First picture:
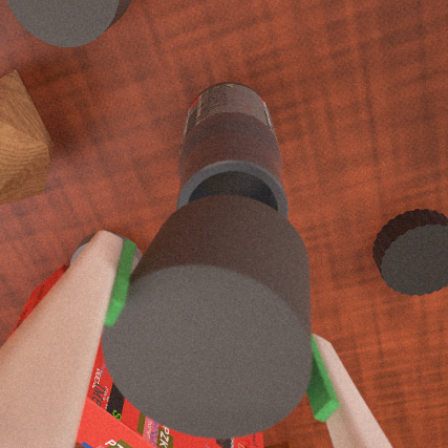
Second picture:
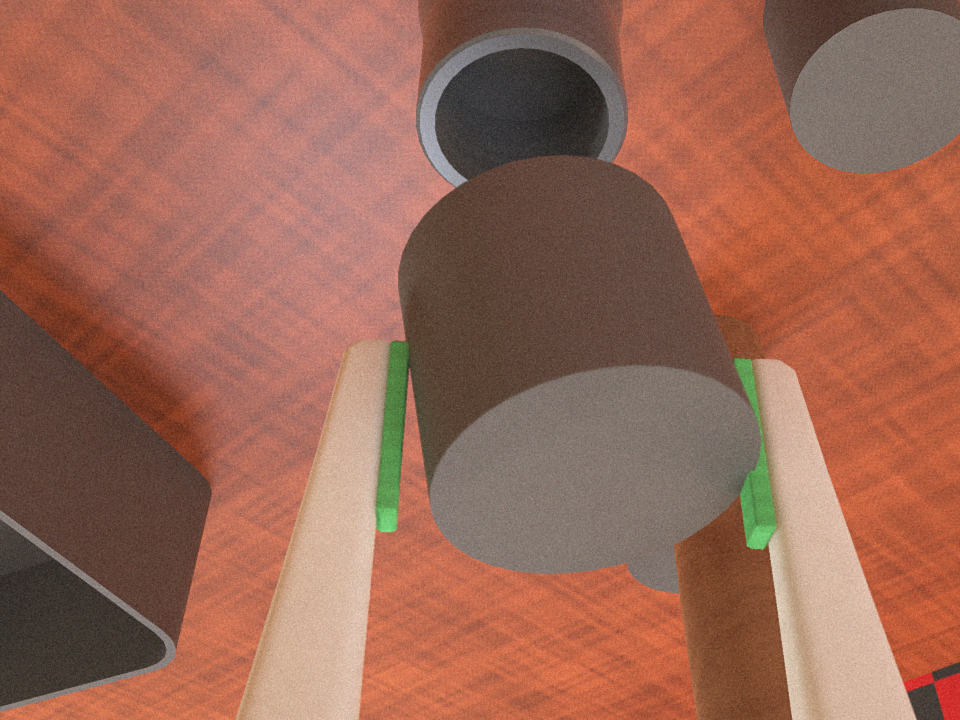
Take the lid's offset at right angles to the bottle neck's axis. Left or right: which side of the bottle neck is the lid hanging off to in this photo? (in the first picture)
left

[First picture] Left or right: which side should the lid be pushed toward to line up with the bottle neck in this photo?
right

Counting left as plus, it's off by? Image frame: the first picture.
1.4 mm

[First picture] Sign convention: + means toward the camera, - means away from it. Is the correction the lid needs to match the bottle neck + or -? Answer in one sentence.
The correction is -.

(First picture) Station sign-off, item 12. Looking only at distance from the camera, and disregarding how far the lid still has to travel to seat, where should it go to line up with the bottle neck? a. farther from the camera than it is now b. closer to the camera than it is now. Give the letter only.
a

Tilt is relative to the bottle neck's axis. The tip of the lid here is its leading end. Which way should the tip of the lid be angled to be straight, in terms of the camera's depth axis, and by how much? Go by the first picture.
Toward the camera, 6°

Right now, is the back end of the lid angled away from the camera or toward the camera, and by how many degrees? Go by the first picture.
Toward the camera, 6 degrees

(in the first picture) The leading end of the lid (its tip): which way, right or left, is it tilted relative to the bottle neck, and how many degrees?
Right, 8°

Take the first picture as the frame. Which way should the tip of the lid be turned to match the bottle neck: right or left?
Left
